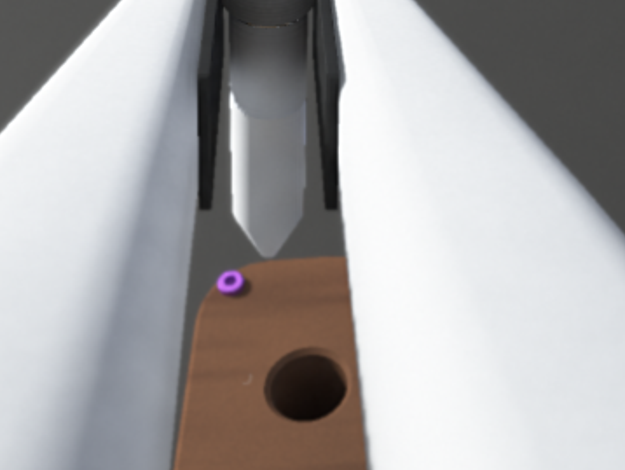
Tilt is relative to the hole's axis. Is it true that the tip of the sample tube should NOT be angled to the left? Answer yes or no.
yes
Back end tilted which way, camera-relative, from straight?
Toward the camera.
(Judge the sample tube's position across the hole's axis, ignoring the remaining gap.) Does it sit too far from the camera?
No.
